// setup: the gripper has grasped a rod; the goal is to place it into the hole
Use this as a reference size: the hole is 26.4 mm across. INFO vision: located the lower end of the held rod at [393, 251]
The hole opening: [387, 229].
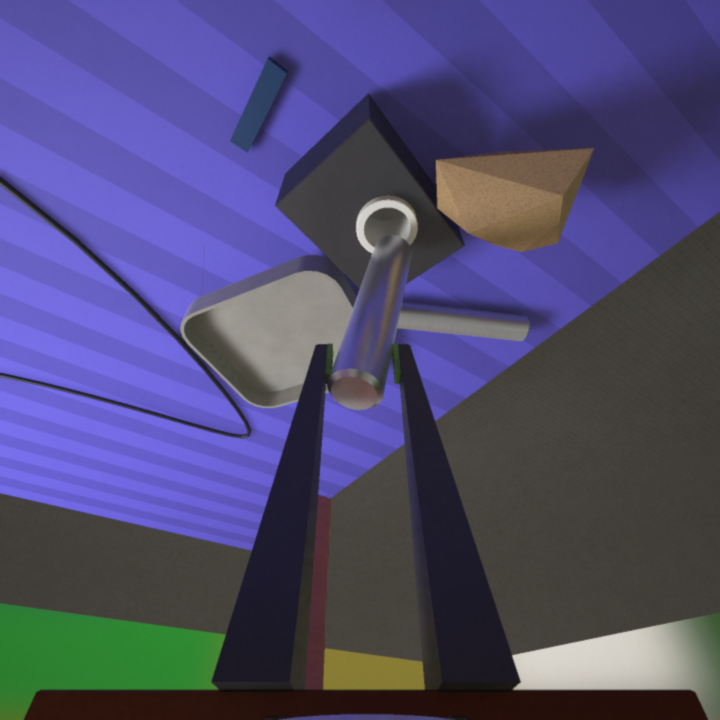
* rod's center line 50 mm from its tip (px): [379, 300]
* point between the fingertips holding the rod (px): [362, 348]
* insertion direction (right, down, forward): [0.00, -0.71, 0.70]
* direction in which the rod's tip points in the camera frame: [0.19, -0.66, 0.73]
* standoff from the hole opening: 10.1 mm
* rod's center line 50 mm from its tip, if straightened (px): [398, 307]
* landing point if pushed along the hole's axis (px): [392, 242]

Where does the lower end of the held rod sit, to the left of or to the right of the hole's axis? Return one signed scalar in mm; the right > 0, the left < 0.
2.3

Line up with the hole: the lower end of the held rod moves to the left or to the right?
left

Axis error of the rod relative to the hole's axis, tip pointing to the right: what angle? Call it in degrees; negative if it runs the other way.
10

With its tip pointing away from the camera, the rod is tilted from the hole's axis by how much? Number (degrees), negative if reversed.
5

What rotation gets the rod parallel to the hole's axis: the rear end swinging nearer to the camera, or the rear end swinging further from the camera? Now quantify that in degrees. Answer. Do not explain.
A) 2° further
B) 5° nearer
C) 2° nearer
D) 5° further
D

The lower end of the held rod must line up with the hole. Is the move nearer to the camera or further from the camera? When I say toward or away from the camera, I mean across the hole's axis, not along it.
nearer

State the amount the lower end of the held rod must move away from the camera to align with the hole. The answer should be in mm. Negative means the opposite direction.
-8.2
